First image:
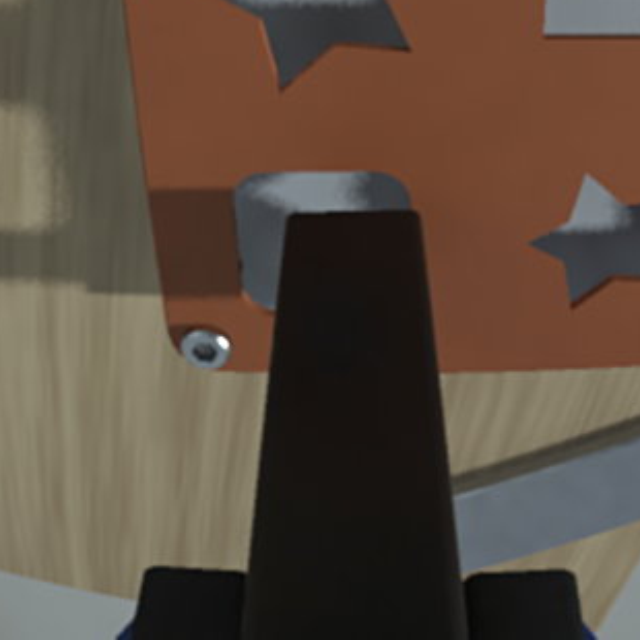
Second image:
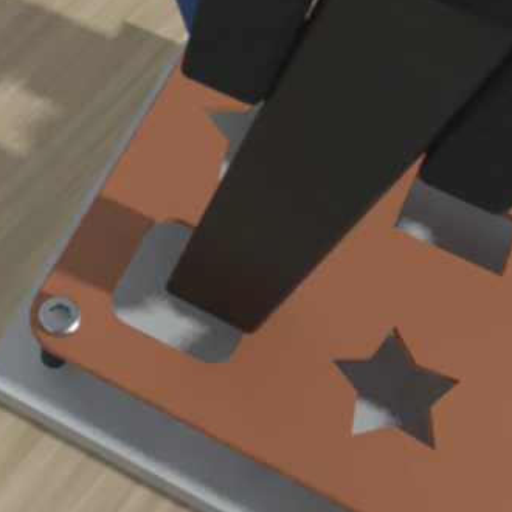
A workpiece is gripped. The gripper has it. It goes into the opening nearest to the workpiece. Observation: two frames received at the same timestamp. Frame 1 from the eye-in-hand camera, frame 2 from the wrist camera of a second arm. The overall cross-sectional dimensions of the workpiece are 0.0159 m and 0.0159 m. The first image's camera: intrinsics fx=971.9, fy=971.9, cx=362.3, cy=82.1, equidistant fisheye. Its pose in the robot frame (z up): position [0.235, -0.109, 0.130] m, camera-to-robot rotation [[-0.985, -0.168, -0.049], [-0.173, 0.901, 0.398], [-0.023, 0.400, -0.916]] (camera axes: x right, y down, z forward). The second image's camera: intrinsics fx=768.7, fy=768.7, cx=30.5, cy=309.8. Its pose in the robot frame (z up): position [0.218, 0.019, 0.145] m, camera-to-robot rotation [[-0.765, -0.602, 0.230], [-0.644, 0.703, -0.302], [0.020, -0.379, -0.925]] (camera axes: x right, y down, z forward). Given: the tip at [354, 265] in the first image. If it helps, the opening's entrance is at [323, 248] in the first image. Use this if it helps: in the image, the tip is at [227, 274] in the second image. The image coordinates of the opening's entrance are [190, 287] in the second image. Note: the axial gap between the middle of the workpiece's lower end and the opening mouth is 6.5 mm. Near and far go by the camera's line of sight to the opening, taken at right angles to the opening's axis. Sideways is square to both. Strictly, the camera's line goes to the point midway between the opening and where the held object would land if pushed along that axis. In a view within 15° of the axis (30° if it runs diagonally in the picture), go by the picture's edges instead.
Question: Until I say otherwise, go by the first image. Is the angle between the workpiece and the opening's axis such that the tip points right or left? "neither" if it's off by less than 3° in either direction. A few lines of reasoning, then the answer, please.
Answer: Tip at [354, 265]
50 mm back along its center line: [355, 609]
If it were straight, that would be at [336, 611]
The difference has a component of 19.2 px right
At about 12.59 px/mm, that's 19.2 / 12.59 = 1.5 mm
Its back end leans asin(1.5 / 50) = 2° that way, so its tip points left
Final answer: neither

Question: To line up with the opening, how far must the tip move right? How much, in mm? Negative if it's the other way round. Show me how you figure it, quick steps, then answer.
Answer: Tip at [354, 265], opening at [323, 248]
Gap along the axis ≈ 6.5 mm
Pushed straight in, it lands at [356, 237]
Its miss has a component of 32.1 px right
Scale that way ≈ 7.92 px/mm
Offset = 32.1 / 7.92 = 4.1 mm
Final answer: -4.1

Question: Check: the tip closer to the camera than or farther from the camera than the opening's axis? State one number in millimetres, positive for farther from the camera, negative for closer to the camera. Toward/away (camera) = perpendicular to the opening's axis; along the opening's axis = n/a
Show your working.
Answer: The first image: tip at [354, 265], opening at [323, 248]
The second image: tip at [227, 274], opening at [190, 287]
Let g be the gap along the axis, d the offset away from the first image's camera, and s the offset to the right in the first image
s ≈ 4.1 mm
In the first image it looks 1.7 mm out along the axis: 0.55 g + 0.83 d - 0.02 s = 1.7
In the second image it looks 4.5 mm out along the axis: 0.45 g - 0.89 d - 0.09 s = 4.5
Solving: g = 6.5 mm, d = -2.2 mm
Final answer: -2.2

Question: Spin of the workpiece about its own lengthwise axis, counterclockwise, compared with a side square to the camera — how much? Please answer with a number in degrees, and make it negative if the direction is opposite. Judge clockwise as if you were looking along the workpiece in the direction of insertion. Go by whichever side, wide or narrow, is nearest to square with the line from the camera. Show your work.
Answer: Across its tip, its midline runs from [288, 266] to [421, 264]
Square to the camera, that would run from [288, 265] to [420, 265]
So it's rolled about 1° counterclockwise
Final answer: 1

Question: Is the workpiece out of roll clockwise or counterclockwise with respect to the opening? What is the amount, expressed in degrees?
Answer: 0°

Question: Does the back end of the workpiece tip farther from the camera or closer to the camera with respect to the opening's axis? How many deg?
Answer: 1° closer

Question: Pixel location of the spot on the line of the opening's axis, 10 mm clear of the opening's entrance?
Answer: [318, 294]

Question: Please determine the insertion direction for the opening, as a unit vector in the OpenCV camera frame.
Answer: [0.02, -0.40, 0.92]

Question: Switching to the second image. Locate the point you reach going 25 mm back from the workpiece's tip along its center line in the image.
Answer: [282, 195]

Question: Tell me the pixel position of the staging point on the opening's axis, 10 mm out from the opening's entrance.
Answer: [203, 261]

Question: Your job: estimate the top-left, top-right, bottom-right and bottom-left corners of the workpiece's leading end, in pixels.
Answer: [202, 214], [291, 258], [253, 338], [161, 290]

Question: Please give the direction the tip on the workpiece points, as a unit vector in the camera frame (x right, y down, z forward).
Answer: [-0.05, 0.37, 0.93]

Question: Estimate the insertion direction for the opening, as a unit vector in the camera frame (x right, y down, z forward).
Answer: [-0.02, 0.38, 0.93]

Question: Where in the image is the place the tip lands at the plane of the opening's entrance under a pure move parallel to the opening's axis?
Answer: [217, 290]

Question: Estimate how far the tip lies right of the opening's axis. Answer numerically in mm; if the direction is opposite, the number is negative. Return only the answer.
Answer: 4.2

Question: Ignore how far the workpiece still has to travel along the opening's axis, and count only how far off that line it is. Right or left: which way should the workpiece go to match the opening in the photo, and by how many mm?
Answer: Left, 4.2 mm
